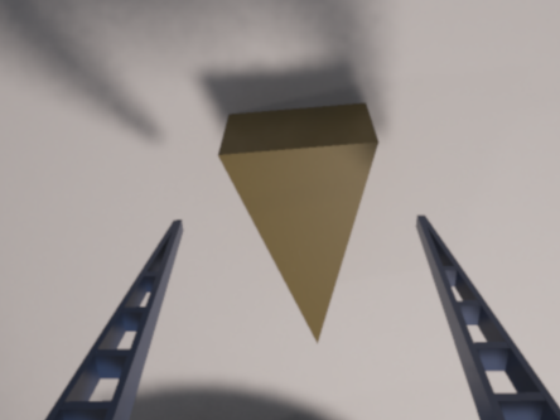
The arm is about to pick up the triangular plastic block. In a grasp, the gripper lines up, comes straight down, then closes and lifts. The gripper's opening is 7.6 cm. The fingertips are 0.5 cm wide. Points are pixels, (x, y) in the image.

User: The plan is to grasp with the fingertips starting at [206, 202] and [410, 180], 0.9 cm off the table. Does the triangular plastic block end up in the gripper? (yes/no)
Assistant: yes
